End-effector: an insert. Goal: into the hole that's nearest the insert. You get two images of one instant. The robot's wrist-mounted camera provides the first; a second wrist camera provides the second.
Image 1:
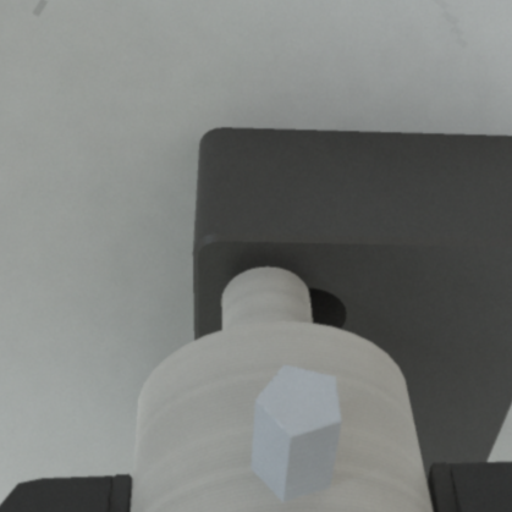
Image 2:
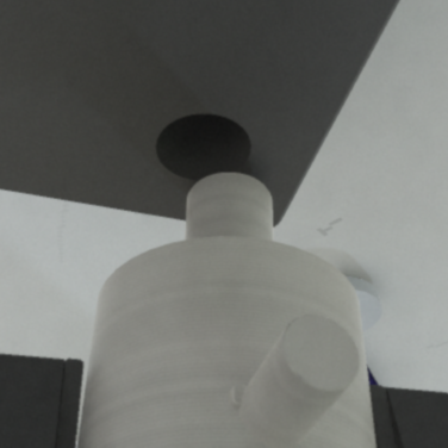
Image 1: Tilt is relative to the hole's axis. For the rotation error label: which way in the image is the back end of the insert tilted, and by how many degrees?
Right, 2°
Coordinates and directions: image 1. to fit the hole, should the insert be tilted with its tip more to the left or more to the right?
right
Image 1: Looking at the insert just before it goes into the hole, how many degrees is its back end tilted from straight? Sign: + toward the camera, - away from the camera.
+2°
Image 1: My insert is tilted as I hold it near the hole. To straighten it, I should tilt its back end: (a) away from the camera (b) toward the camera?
a
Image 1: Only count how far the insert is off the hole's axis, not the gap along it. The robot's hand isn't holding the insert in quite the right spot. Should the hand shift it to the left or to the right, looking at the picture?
It should shift it to the right.
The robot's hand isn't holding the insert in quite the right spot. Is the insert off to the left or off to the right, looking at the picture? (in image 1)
It's off to the left.
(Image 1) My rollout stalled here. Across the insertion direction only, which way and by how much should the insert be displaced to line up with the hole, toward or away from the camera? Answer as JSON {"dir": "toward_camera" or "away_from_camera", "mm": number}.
{"dir": "away_from_camera", "mm": 5}
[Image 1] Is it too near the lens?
Yes
